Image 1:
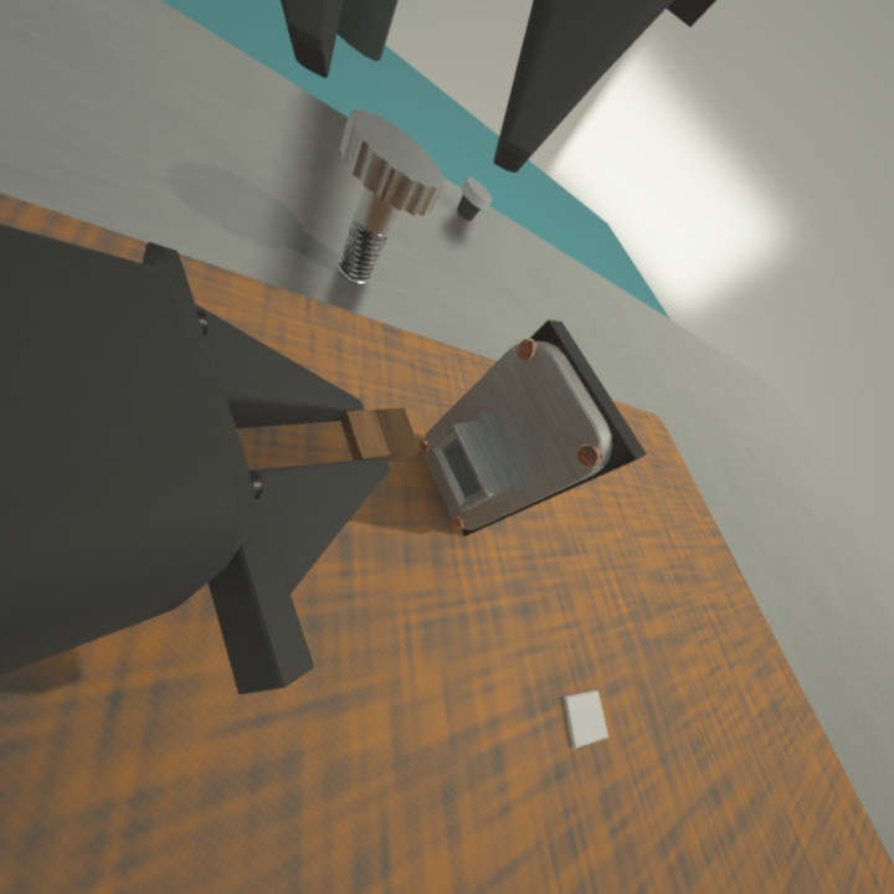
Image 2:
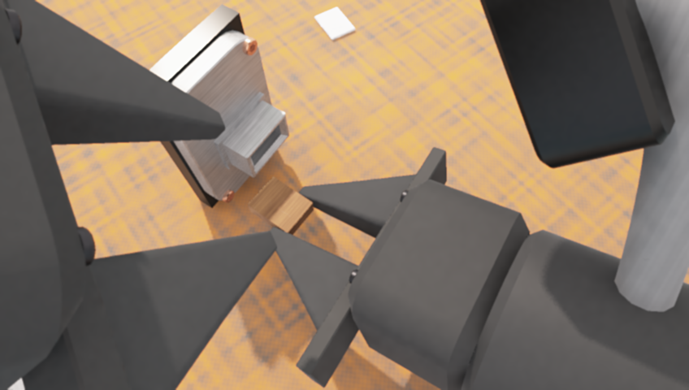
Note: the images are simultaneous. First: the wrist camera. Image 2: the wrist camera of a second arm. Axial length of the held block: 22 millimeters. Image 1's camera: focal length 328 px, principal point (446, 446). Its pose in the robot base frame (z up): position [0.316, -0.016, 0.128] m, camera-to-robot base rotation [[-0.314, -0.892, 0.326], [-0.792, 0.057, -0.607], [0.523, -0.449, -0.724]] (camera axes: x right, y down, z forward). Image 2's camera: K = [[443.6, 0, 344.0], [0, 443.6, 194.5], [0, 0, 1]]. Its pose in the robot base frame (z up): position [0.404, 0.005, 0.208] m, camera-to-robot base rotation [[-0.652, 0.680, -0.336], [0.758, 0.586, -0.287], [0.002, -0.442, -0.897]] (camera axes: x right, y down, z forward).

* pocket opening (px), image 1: (456, 469)
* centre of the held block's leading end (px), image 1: (408, 432)
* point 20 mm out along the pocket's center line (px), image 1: (410, 483)
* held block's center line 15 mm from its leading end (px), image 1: (370, 437)
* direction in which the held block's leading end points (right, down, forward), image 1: [0.76, -0.13, 0.63]
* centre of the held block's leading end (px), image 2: (261, 193)
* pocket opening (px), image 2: (269, 146)
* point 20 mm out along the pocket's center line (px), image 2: (307, 167)
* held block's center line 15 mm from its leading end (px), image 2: (288, 212)
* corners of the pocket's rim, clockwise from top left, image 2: (282, 123), (284, 136), (257, 168), (253, 156)
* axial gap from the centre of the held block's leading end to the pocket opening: 9.2 mm
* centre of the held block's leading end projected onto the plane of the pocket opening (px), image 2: (244, 183)
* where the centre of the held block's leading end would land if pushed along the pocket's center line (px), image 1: (428, 428)
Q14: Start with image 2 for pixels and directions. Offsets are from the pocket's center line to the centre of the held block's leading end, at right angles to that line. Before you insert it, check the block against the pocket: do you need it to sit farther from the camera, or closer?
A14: Farther
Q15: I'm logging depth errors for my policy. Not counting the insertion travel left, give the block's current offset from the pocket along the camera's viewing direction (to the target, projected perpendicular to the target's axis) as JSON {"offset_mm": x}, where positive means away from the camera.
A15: {"offset_mm": -2.3}
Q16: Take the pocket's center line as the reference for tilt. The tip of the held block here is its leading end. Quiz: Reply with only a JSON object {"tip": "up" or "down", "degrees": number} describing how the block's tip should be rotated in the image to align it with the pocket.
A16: {"tip": "down", "degrees": 3}
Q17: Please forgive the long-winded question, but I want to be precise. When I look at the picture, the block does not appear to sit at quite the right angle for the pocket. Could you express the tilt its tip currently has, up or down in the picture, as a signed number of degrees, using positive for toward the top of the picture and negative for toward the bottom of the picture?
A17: +3°
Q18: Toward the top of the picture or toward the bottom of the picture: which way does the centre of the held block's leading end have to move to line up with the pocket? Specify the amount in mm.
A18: 19.5 mm up
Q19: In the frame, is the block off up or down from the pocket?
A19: down
